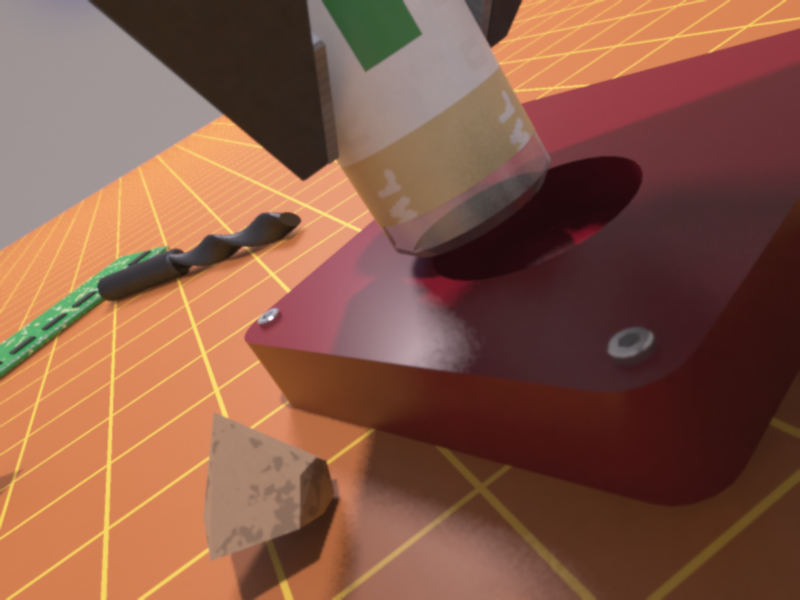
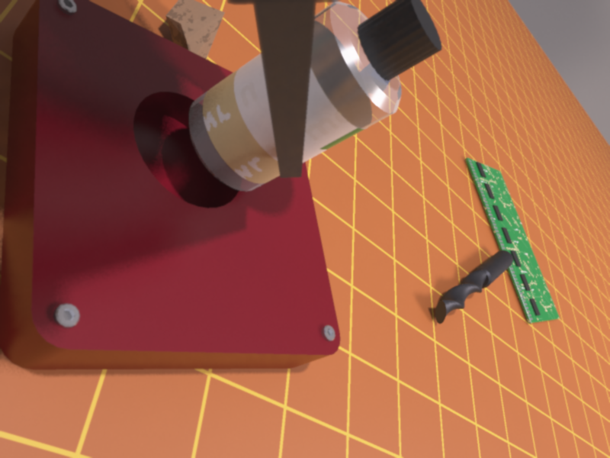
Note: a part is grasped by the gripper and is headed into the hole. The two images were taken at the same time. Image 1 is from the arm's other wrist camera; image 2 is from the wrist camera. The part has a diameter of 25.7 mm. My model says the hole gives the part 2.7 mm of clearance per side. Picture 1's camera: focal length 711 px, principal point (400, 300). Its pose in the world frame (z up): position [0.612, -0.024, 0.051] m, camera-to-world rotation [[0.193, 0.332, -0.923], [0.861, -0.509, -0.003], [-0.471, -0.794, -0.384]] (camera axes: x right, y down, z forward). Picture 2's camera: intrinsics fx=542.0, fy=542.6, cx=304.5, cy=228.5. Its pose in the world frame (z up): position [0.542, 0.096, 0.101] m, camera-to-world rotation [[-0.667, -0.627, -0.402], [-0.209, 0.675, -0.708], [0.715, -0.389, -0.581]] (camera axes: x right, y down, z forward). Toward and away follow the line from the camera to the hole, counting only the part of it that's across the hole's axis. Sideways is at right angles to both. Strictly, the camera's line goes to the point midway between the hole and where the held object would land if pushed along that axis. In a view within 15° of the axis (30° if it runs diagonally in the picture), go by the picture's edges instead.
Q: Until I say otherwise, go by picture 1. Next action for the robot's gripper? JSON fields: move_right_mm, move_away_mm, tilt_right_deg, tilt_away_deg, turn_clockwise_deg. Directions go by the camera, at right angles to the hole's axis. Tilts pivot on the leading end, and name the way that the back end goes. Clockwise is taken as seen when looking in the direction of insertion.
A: {"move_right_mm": 6.8, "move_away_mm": -4.4, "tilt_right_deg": 4, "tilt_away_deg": -5, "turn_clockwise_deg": 0}
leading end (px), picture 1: (476, 213)
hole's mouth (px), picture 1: (531, 214)
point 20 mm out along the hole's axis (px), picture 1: (469, 84)
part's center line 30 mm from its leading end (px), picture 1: (364, 27)
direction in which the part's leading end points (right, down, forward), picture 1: [0.53, 0.79, 0.29]
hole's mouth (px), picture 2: (192, 148)
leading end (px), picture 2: (223, 146)
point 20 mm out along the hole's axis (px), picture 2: (246, 105)
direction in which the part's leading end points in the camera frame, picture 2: [-0.78, 0.36, 0.50]
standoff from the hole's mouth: 2.3 mm
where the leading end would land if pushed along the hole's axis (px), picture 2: (217, 150)
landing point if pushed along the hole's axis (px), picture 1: (483, 226)
